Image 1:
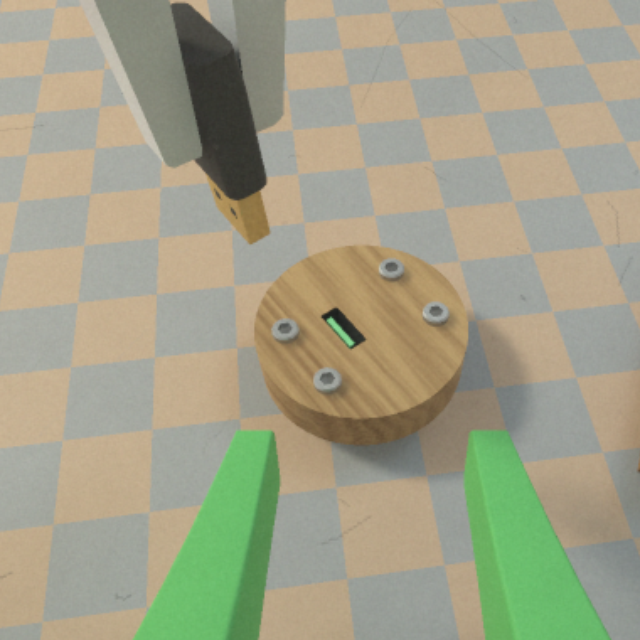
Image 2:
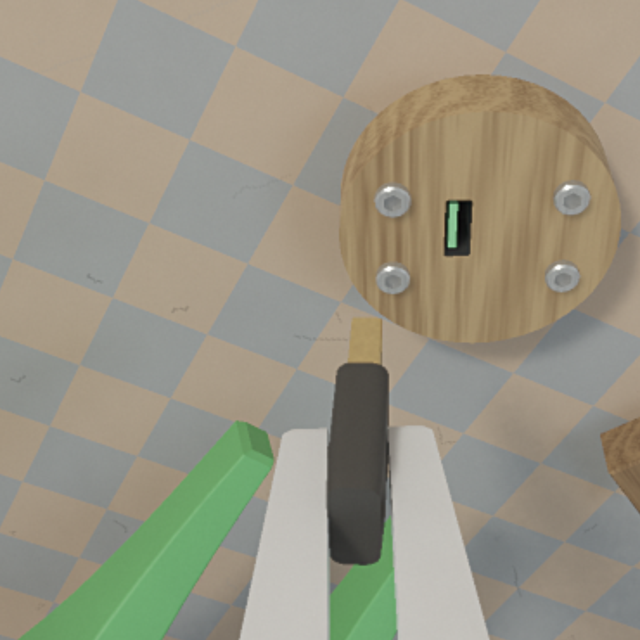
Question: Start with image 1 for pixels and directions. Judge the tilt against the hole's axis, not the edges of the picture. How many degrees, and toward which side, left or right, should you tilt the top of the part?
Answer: 2 degrees, right
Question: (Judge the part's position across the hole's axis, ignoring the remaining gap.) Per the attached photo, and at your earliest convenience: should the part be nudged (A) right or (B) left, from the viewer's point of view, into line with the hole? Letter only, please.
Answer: A
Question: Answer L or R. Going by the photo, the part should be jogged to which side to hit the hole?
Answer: R
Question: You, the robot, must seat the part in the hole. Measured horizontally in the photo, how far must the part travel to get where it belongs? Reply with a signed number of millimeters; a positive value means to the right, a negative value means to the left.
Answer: +17.1 mm
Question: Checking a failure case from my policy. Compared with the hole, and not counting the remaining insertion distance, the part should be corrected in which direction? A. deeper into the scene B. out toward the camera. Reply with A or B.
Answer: A
